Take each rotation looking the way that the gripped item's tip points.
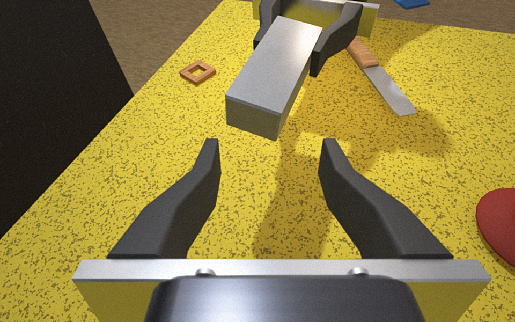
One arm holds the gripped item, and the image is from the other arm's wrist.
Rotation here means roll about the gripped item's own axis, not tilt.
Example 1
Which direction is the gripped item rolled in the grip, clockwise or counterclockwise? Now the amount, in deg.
counterclockwise, 7°
